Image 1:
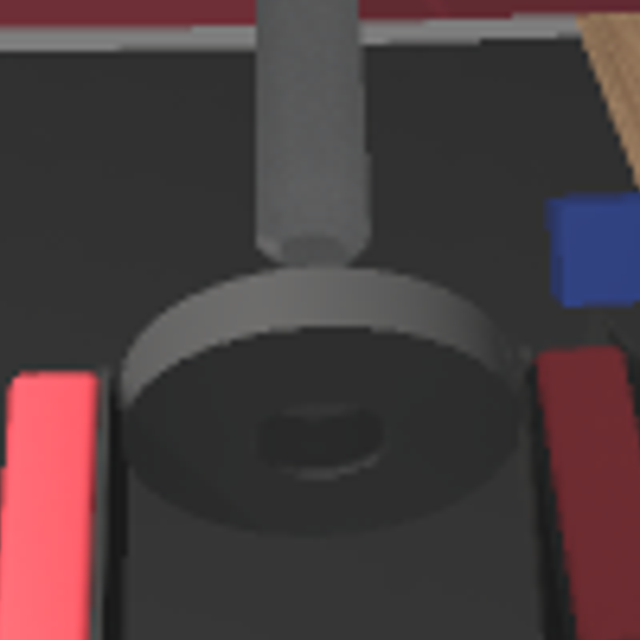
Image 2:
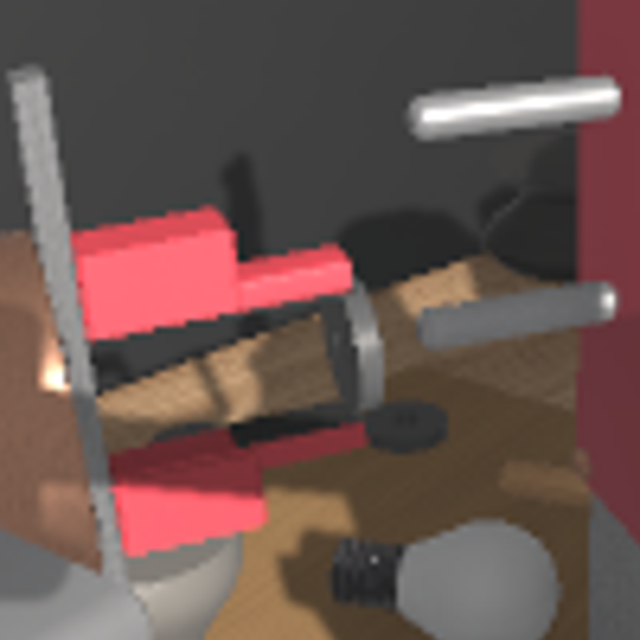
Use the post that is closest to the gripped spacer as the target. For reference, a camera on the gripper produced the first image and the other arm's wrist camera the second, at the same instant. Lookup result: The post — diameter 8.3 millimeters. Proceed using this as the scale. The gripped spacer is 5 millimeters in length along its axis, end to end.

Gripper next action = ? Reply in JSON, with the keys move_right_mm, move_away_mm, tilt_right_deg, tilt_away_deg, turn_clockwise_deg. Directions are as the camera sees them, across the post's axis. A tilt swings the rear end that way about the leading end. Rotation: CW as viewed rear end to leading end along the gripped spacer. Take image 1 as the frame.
{"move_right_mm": -0.2, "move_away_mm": 0.1, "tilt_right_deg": -2, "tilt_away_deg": 1, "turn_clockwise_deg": 0}
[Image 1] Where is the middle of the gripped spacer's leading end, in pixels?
(317, 381)
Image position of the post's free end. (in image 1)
(312, 254)
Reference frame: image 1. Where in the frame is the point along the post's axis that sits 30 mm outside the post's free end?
(321, 635)
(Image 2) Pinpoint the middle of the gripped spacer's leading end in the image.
(364, 341)
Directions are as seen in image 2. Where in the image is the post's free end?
(418, 330)
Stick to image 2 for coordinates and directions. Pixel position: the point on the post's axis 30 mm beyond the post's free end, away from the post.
(267, 356)
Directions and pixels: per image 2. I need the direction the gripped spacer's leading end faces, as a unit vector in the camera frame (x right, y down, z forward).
[0.94, -0.22, 0.27]
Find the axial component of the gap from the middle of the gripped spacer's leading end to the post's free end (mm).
11
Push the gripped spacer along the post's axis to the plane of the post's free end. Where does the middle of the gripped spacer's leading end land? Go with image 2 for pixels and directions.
(418, 331)
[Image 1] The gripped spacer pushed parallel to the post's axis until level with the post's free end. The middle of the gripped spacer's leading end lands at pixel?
(315, 253)
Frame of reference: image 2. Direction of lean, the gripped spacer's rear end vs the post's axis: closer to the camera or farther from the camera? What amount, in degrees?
0 deg
